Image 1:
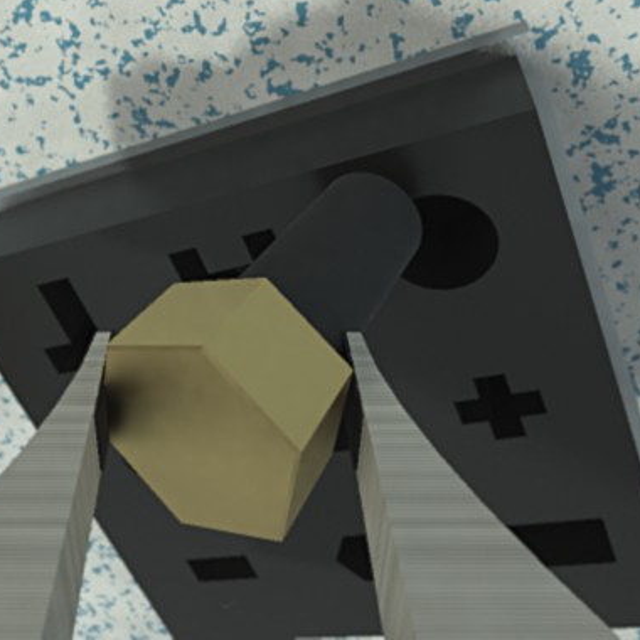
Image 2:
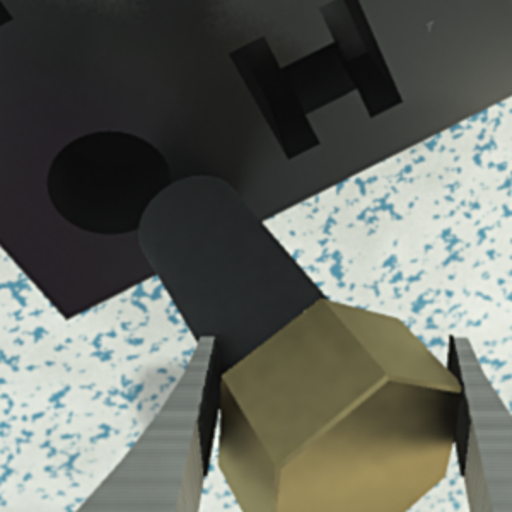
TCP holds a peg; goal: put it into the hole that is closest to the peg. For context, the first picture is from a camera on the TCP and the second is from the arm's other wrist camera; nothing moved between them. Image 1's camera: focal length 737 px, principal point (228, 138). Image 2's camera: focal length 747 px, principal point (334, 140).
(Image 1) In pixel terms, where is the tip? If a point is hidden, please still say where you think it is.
(372, 217)

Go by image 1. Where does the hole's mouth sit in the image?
(439, 243)

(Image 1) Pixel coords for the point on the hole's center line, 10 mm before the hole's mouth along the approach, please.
(440, 270)

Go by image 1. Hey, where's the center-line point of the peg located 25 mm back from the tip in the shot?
(324, 276)

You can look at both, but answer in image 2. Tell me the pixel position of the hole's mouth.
(110, 184)

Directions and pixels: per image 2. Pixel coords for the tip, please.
(187, 218)

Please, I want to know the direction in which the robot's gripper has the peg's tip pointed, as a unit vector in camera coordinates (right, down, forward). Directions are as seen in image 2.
[-0.51, -0.42, 0.75]

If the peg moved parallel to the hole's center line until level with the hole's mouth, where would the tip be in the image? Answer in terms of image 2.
(186, 206)

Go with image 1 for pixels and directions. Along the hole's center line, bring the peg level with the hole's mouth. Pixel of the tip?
(373, 206)

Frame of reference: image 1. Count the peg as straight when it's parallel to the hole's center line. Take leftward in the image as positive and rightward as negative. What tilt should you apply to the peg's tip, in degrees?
18°

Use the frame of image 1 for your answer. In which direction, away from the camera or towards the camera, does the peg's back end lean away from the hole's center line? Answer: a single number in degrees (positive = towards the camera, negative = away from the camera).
3

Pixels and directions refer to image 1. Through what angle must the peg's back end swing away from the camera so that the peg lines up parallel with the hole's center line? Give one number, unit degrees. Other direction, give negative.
3

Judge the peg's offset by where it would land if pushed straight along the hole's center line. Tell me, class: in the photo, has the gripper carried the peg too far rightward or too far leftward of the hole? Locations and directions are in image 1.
It has carried it too far leftward.

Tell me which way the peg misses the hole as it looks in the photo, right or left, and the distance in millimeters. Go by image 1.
Left, 14 millimeters

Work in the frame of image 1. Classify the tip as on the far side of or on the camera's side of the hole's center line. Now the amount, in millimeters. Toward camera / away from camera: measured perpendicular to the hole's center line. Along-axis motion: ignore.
9 mm to the camera's side
